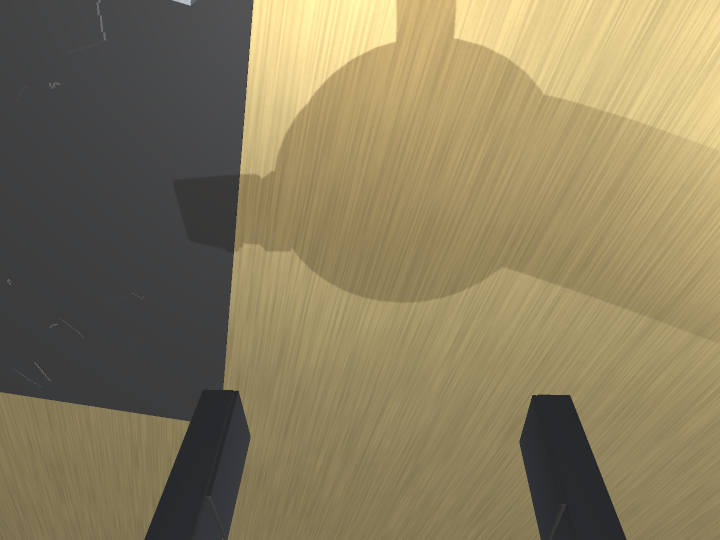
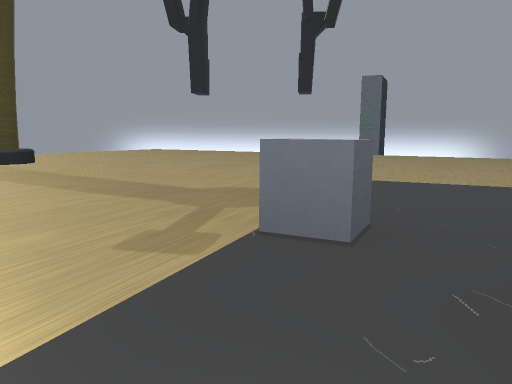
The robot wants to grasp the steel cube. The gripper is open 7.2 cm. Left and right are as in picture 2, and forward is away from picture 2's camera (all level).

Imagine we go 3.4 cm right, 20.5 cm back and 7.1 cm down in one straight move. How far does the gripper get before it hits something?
About 10.5 cm
